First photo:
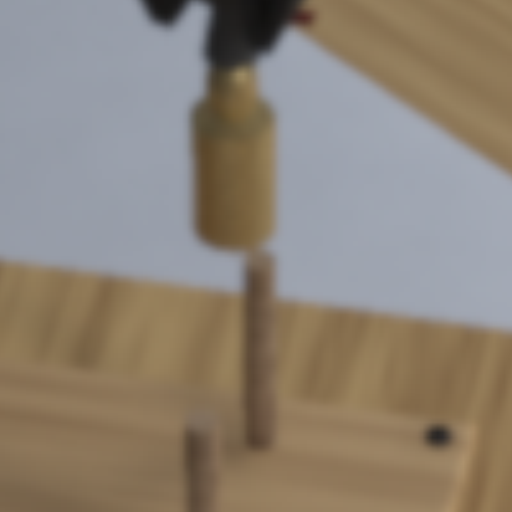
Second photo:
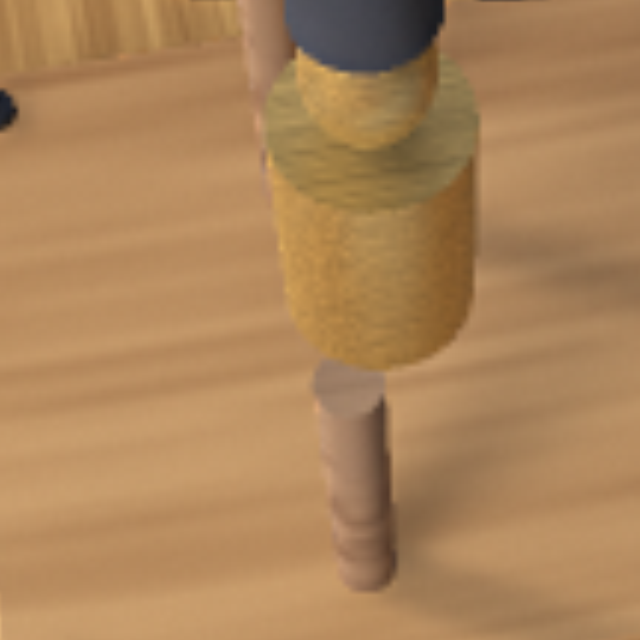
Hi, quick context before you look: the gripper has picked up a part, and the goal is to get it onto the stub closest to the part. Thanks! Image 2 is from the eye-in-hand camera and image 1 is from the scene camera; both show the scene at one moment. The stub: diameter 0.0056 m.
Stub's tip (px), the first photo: [258, 258]
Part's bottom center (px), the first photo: [234, 227]
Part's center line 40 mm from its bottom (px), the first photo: [231, 28]
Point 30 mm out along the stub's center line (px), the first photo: [257, 113]
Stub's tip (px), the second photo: [348, 384]
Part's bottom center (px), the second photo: [380, 286]
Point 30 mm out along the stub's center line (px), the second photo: [329, 183]
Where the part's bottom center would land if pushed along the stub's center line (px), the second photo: [383, 338]
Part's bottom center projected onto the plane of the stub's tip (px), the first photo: [235, 268]
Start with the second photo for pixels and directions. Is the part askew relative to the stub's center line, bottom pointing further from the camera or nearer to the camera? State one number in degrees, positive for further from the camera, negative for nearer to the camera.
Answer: 0.0
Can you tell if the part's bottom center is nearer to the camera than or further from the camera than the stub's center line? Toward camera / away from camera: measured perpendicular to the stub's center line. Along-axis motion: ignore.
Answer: Further
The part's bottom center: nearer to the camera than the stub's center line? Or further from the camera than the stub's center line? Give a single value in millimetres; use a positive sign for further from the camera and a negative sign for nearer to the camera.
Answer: 3.7
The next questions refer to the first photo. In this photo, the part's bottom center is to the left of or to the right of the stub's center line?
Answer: Left
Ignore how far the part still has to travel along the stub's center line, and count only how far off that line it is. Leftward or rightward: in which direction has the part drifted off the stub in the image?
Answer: Leftward
